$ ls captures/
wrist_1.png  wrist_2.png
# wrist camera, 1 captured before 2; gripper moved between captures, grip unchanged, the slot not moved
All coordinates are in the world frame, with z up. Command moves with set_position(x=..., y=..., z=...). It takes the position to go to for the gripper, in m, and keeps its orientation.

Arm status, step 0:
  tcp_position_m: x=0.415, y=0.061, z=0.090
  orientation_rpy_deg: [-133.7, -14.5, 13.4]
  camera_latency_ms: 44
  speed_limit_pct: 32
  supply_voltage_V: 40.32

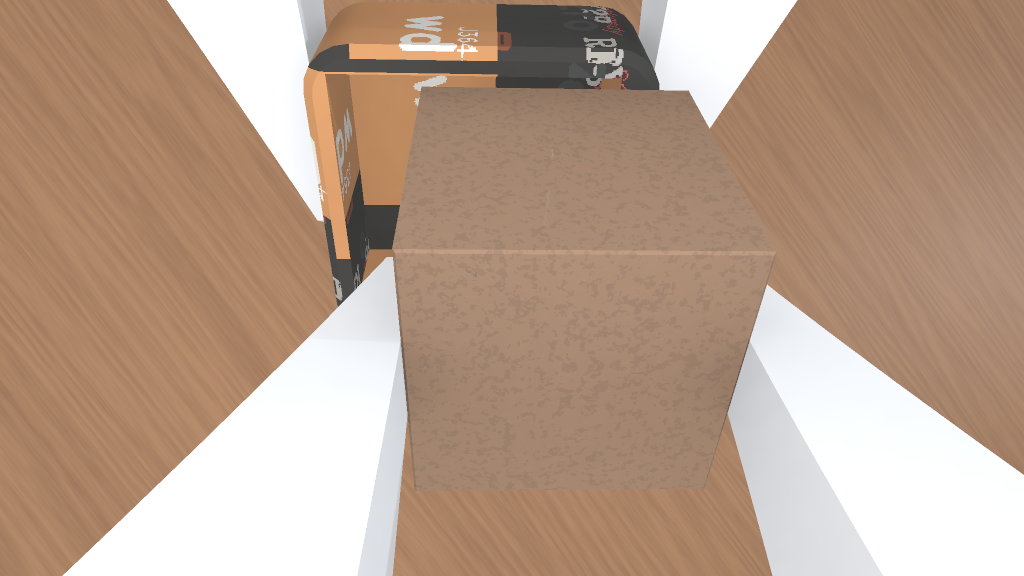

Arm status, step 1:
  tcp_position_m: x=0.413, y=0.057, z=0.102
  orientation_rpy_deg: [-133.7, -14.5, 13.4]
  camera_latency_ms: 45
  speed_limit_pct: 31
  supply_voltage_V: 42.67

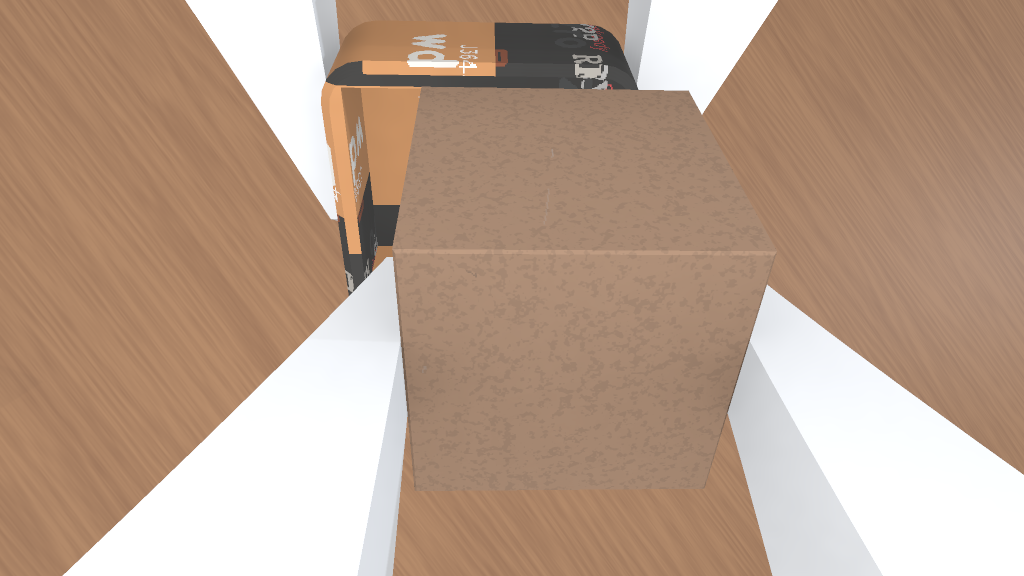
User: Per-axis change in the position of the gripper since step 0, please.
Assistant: x=-0.002, y=-0.004, z=0.012
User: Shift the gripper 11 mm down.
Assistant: set_position(x=0.413, y=0.057, z=0.091)
